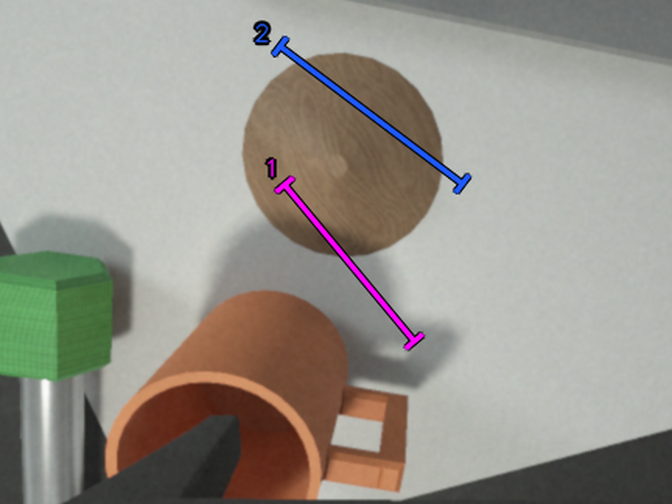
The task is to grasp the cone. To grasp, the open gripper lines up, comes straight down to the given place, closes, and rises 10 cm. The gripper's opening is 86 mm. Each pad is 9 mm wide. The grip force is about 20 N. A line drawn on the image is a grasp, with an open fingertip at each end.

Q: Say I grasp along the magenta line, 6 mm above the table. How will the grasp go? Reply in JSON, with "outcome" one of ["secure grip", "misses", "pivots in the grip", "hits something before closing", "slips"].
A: {"outcome": "hits something before closing"}
